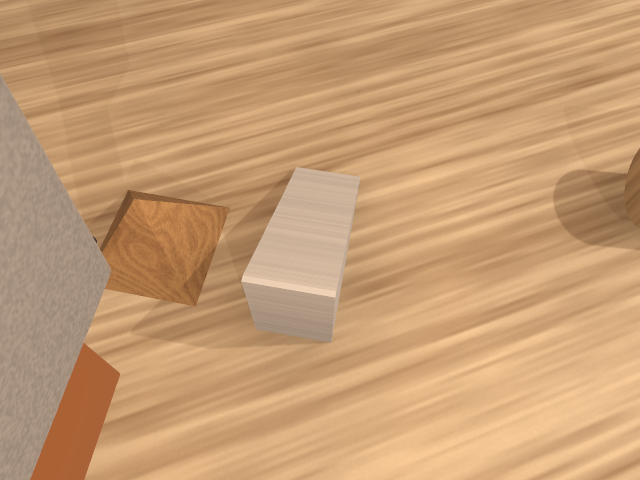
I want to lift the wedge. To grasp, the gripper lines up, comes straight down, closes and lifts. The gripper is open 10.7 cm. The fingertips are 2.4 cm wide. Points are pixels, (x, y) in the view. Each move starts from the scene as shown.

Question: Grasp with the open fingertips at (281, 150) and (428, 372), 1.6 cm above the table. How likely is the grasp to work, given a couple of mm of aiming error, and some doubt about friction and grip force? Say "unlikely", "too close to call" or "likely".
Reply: unlikely

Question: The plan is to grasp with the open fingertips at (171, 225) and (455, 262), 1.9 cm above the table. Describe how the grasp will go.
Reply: A finger hits the pyramid on the way in.

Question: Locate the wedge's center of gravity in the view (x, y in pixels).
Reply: (306, 255)

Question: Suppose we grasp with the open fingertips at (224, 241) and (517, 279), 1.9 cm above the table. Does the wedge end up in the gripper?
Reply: Yes.

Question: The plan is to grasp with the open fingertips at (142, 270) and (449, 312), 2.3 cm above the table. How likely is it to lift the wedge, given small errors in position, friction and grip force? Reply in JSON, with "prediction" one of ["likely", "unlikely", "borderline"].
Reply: {"prediction": "likely"}

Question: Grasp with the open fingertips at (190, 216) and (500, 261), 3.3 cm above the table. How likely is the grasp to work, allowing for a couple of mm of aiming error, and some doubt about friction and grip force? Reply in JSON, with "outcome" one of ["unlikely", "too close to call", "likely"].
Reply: {"outcome": "likely"}
